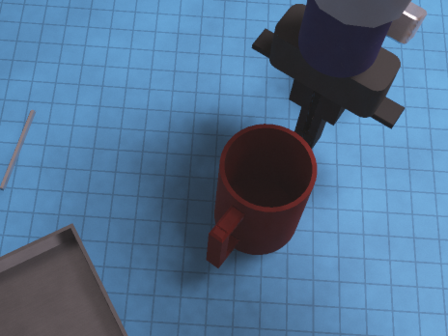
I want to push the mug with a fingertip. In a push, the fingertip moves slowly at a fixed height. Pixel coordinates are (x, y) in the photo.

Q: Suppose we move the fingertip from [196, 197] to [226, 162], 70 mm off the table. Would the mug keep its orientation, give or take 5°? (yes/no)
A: no
